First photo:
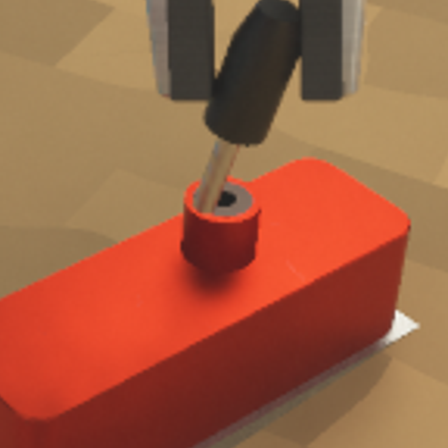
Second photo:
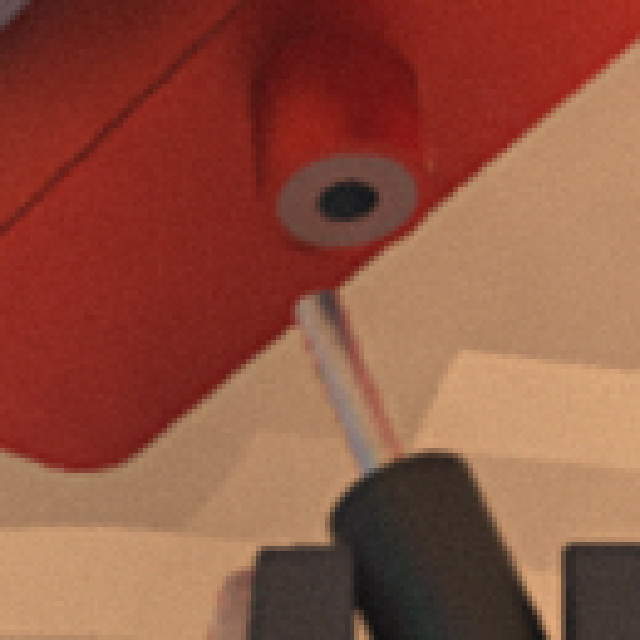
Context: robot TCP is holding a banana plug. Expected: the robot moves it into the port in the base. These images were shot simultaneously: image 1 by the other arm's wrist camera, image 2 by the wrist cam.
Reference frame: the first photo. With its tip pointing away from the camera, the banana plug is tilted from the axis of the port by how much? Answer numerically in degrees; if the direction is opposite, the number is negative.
1
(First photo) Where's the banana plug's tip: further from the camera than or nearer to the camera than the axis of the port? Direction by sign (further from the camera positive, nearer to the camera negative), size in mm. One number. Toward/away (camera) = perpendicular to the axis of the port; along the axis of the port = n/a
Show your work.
The first photo: tip at [202, 209], port at [223, 198]
The second photo: tip at [316, 303], port at [347, 201]
Let g be the gap along the axis, d the offset away from the first photo's camera, and s the offset to the right in the first photo
s ≈ -3.4 mm
In the first photo it looks -2.1 mm out along the axis: 0.81 g + 0.58 d = -2.1
In the second photo it looks 7.2 mm out along the axis: 0.77 g - 0.64 d = 7.2
Solving: g = 2.9 mm, d = -7.7 mm
=> -7.7
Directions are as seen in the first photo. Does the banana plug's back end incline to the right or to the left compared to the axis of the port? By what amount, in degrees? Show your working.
Tip at [202, 209]
30 mm back along its center line: [258, 64]
If it were straight, that would be at [214, 54]
The difference has a component of 44.7 px to the right
At about 6.37 px/mm, that's 44.7 / 6.37 = 7.0 mm
Its back end leans asin(7.0 / 30) = 13° that way, so its tip points to the left
=> 13° right
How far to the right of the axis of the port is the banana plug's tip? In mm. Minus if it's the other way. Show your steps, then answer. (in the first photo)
Tip at [202, 209], port at [223, 198]
Gap along the axis ≈ 3.0 mm
Pushed straight in, it lands at [201, 223]
Its miss has a component of 19.6 px to the left
Scale that way ≈ 5.85 px/mm
Offset = 19.6 / 5.85 = 3.4 mm
=> -3.4
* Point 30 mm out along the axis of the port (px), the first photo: [236, 48]
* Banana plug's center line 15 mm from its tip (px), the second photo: [385, 466]
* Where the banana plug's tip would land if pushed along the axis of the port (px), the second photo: [312, 271]
